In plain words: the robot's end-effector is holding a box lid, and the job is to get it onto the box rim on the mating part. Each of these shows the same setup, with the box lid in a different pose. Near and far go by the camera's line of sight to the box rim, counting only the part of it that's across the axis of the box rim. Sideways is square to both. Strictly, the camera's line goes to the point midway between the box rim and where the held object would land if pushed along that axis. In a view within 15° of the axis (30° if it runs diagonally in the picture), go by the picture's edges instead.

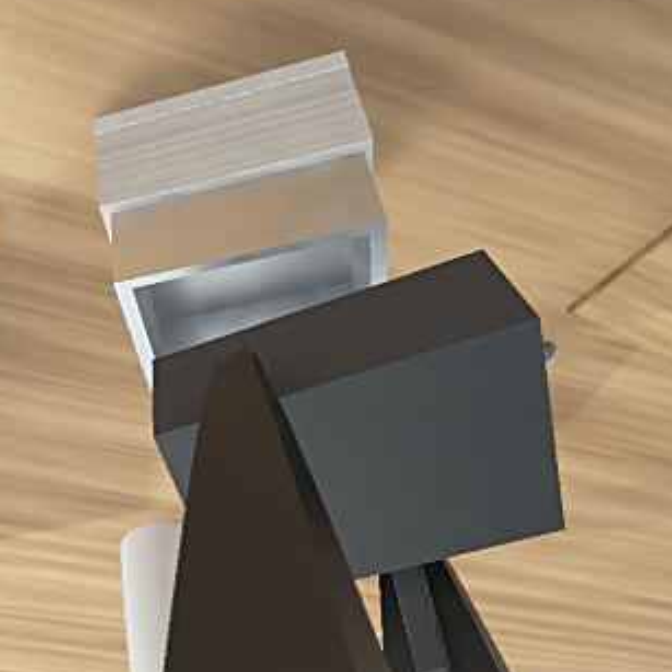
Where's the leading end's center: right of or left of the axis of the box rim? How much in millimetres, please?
9.3 mm right

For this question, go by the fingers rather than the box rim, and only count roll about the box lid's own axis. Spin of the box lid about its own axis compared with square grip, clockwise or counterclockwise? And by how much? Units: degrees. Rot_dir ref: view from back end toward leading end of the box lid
20° clockwise

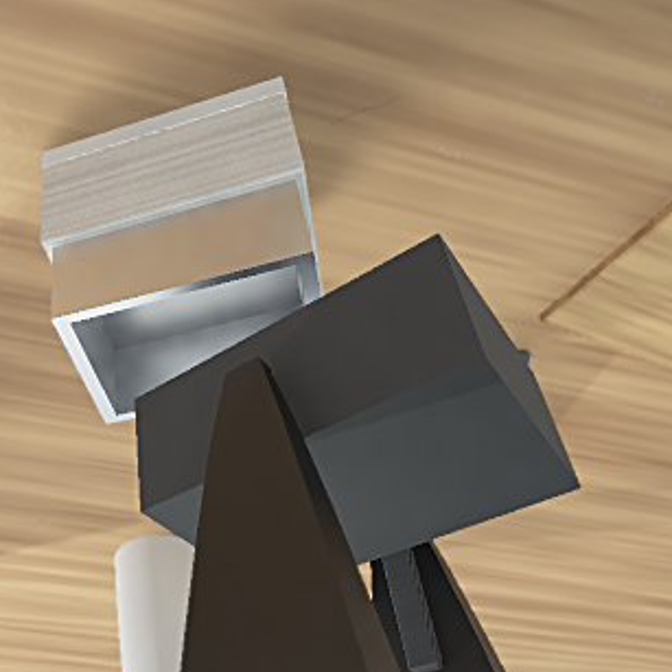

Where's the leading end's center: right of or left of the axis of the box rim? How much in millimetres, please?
19.3 mm right

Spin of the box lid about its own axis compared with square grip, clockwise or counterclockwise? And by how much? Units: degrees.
0°

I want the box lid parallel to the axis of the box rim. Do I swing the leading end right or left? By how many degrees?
0°

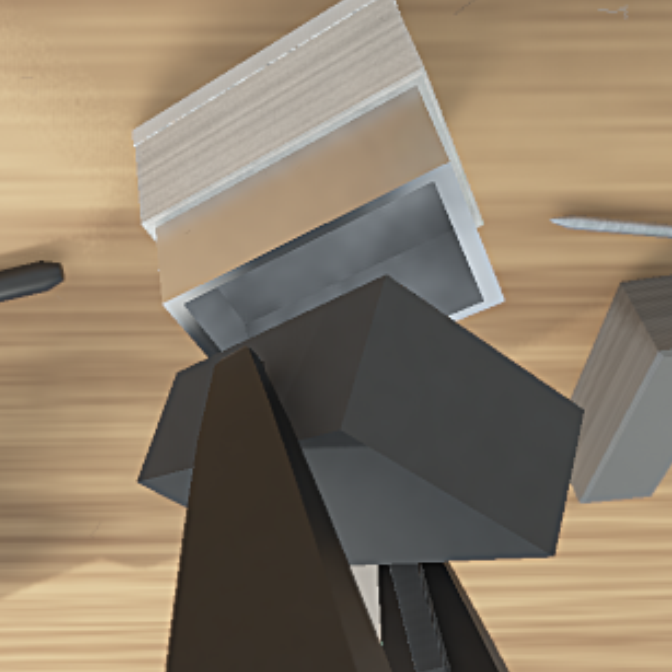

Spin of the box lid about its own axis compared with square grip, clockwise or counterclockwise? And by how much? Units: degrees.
20° counterclockwise

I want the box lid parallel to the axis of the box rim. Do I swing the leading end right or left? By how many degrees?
26° left

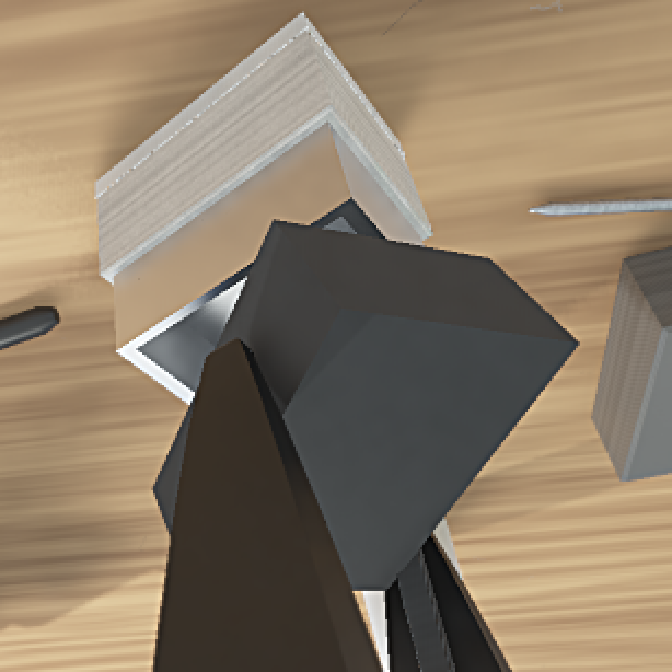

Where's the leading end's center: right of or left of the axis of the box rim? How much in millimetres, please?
2.7 mm right

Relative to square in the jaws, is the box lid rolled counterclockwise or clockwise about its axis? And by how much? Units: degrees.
31° counterclockwise

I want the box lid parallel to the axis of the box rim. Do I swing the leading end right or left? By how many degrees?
14° right
